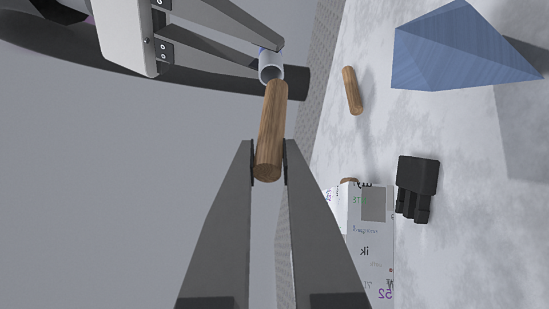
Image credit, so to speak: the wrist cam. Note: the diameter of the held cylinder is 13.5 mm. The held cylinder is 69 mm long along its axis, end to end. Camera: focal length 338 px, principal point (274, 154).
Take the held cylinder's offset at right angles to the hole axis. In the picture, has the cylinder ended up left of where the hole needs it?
No

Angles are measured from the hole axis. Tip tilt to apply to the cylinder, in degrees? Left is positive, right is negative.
+6°

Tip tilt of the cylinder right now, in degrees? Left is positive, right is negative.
-6°

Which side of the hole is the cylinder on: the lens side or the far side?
the lens side

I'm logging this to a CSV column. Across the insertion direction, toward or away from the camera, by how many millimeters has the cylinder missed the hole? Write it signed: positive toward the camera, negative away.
2.7

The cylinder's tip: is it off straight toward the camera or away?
Toward, by 3°.

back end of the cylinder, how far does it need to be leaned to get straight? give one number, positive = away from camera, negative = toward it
-3°
